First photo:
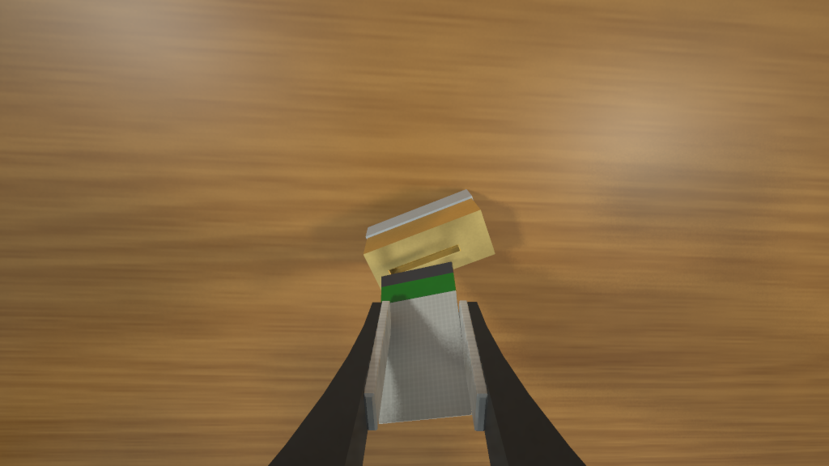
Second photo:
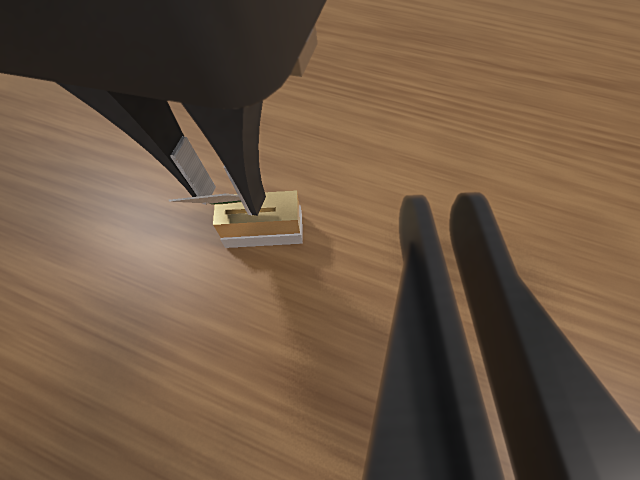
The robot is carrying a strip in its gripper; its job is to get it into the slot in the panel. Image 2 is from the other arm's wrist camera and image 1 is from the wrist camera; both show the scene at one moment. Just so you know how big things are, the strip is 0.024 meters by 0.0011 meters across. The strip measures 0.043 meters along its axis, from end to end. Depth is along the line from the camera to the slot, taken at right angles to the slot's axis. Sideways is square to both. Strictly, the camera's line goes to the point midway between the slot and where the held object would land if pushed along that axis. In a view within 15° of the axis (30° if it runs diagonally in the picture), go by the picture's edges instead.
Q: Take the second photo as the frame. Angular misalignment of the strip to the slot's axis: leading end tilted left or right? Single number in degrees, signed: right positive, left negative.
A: 20
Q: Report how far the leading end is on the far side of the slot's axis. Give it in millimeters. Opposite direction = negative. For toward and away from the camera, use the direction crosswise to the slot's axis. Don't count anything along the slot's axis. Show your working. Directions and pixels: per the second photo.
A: The second photo: leading end at (241, 201), slot at (250, 210)
The first photo: leading end at (416, 269), slot at (424, 260)
Let g be the gap along the axis, d the offset away from the second photo's camera, and s the offset to the right in the second photo
s ≈ -2.3 mm
In the second photo it looks 5.7 mm out along the axis: 0.55 g + 0.84 d + 0.01 s = 5.7
In the first photo it looks 2.5 mm out along the axis: 0.45 g - 0.75 d - 0.48 s = 2.5
Solving: g = 6.9 mm, d = 2.3 mm
=> 2.3
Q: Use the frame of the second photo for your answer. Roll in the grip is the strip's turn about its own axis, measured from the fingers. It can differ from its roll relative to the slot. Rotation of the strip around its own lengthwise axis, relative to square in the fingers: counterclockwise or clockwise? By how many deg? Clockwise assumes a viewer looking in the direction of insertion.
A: 17 deg counterclockwise
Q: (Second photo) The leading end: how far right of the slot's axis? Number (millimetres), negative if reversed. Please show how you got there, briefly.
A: Leading end at (241, 201), slot at (250, 210)
Gap along the axis ≈ 6.9 mm
Pushed straight in, it lands at (244, 208)
Its miss has a component of 4.6 px left
Scale that way ≈ 2.01 px/mm
Offset = 4.6 / 2.01 = 2.3 mm
=> -2.3
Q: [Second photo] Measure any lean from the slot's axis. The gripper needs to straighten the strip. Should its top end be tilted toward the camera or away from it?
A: away
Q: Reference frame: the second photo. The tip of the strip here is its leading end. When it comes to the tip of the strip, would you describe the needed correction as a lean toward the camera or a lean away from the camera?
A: Toward
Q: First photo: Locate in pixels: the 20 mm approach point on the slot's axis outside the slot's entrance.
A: (429, 291)
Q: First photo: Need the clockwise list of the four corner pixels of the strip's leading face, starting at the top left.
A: (381, 276), (451, 261), (452, 263), (382, 277)
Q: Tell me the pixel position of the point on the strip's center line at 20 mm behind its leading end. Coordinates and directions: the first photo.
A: (419, 330)
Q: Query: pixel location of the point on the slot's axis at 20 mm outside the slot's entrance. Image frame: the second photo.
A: (241, 187)
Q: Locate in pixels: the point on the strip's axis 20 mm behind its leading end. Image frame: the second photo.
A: (223, 199)
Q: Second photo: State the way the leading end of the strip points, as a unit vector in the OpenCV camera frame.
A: [0.20, -0.07, 0.98]
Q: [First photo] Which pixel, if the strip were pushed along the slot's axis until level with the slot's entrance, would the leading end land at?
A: (415, 260)
